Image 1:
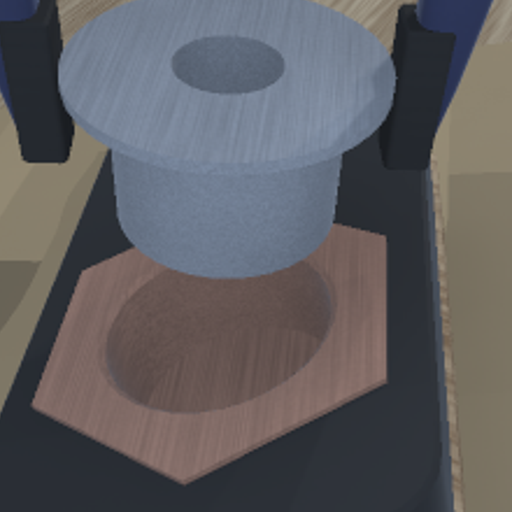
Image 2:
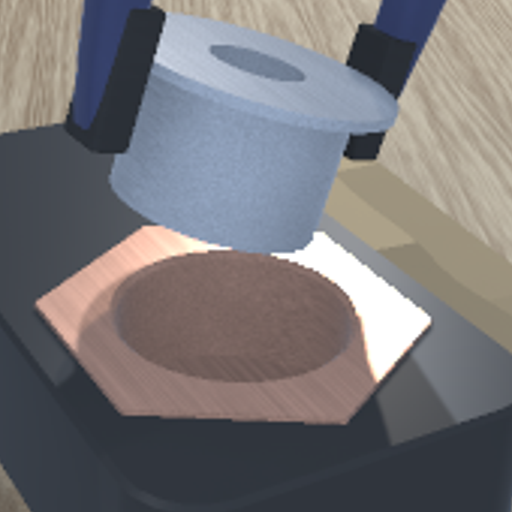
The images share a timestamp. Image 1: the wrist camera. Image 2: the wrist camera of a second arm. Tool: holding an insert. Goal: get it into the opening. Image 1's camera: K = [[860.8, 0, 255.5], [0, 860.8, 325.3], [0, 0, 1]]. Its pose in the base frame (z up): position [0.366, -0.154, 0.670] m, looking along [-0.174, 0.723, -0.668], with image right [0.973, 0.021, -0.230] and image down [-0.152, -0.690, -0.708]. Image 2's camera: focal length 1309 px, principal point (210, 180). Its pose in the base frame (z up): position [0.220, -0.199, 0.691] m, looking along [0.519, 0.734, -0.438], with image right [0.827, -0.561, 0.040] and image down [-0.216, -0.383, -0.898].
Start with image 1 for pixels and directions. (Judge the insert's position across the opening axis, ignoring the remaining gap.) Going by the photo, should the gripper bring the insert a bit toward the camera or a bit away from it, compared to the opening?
A bit toward the camera, 12.6 mm.
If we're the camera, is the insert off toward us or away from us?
away from us
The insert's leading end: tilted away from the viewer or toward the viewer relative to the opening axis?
Away
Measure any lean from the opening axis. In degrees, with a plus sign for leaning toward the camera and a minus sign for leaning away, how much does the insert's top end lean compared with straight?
+6.5°
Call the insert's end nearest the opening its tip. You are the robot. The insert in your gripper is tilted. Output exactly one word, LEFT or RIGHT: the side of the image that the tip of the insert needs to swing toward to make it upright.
RIGHT
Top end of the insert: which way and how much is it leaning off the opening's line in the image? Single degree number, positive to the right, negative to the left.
14.2°
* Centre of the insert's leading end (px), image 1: (226, 204)
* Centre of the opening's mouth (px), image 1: (214, 317)
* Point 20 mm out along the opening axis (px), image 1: (181, 225)
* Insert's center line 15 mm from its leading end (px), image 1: (227, 130)
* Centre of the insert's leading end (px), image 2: (212, 204)
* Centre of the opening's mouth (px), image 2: (233, 310)
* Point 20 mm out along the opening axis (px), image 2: (239, 206)
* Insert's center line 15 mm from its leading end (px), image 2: (237, 126)
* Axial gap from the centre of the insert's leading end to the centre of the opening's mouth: 12.7 mm
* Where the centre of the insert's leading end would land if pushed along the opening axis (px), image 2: (209, 267)
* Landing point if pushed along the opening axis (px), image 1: (243, 260)
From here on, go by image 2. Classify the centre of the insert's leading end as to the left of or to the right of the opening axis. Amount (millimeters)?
4.6 mm left
